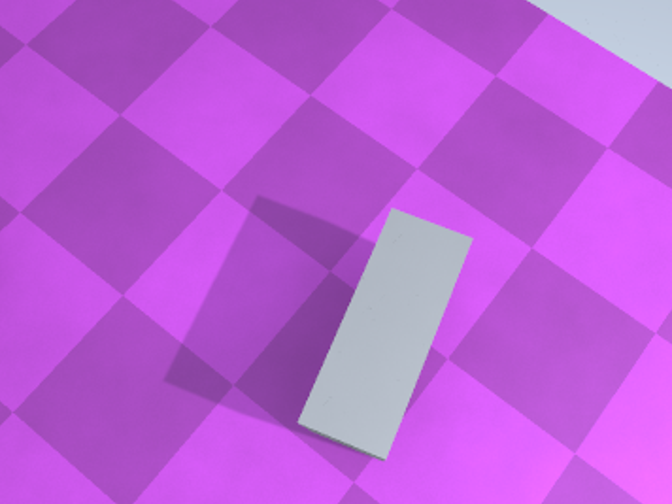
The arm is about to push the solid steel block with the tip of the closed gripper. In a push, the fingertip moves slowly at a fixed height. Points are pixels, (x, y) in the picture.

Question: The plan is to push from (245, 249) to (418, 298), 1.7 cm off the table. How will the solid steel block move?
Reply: It slides, and turns clockwise by about 30° (seen from above).
